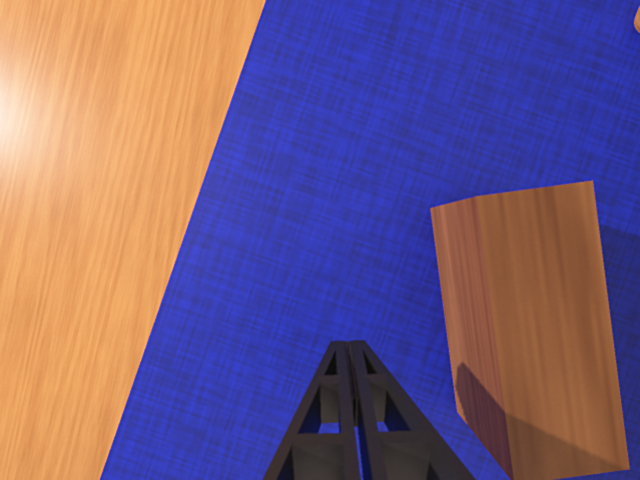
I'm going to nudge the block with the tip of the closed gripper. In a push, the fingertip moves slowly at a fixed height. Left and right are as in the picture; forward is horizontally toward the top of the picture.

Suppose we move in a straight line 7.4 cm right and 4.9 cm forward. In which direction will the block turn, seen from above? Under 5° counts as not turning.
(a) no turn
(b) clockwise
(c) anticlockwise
b
